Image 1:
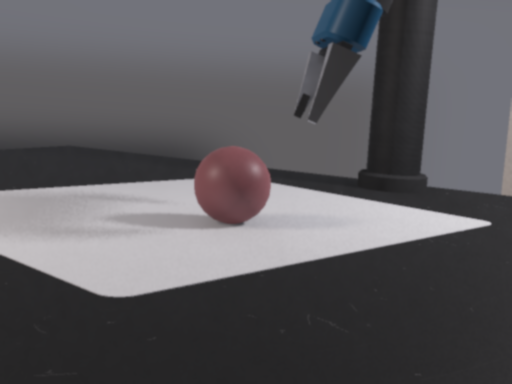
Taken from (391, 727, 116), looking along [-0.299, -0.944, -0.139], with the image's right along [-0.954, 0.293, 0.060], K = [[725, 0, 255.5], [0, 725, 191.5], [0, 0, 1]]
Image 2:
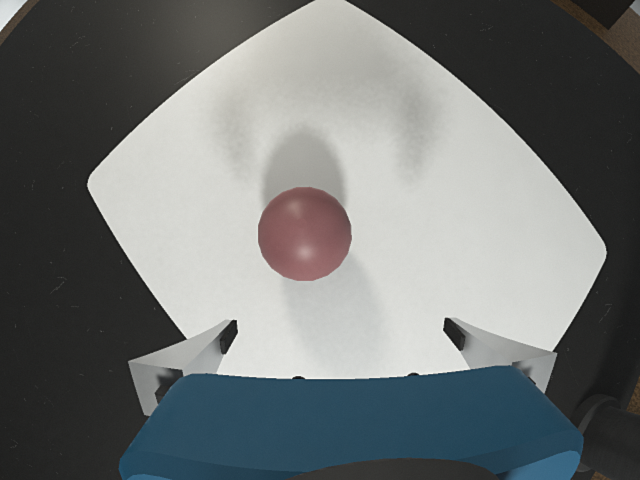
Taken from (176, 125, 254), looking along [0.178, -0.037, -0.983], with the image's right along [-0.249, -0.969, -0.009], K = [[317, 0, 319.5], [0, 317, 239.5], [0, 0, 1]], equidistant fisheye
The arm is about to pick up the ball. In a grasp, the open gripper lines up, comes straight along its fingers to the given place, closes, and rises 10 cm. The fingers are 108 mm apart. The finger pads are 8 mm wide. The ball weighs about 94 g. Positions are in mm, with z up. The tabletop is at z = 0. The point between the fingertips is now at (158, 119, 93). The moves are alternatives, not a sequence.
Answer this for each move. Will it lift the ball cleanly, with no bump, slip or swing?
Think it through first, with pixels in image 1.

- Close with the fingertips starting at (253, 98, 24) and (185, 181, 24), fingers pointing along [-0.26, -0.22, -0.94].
Open fingertips: (190, 190) and (294, 207)
Their height above the table: 24 mm
Way in: clear.
The fingers overlap it by 40 mm from their tips.
Width at the pads: 65 mm
Once gripped, the pads press on it about 10° from head-on.
Weight: about 94 g
Center of mass: (232, 185)
The pads can hold that.
Answer: Yes

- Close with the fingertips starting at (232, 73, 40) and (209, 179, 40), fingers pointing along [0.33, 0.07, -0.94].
Open fingertips: (208, 169) and (266, 186)
Their height above the table: 40 mm
Way in: clear.
The fingers overlap it by 27 mm from their tips.
Width at the pads: 64 mm
Once gripped, the pads press on it about 15° from head-on.
Weight: about 94 g
Center of mass: (232, 185)
The pads can hold that.
Answer: Yes
